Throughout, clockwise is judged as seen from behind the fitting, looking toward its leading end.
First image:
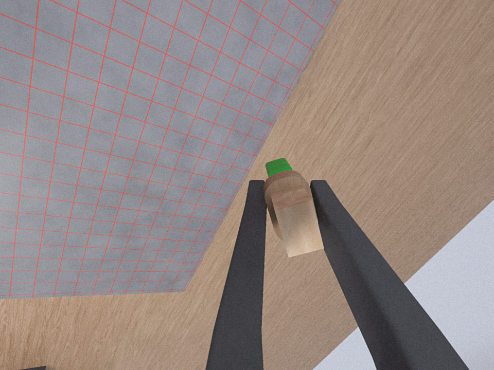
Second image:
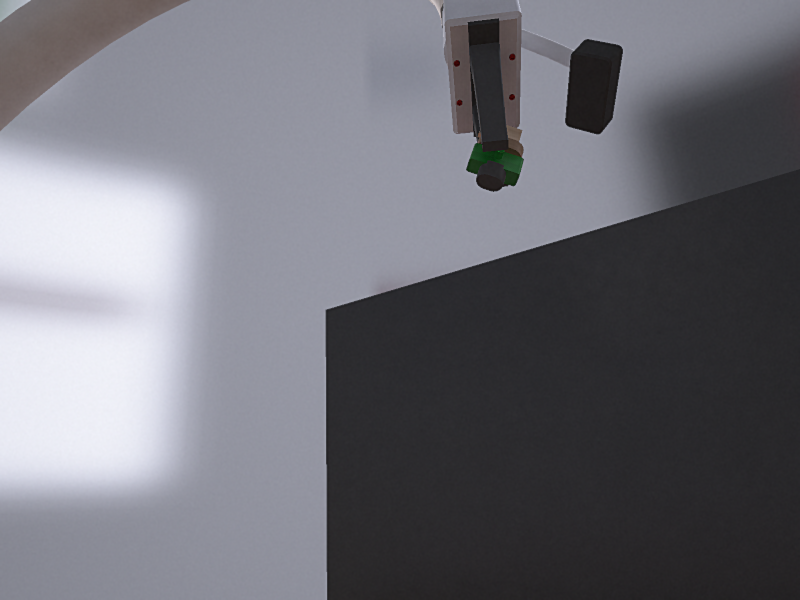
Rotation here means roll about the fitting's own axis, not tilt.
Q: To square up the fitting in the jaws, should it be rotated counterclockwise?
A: No
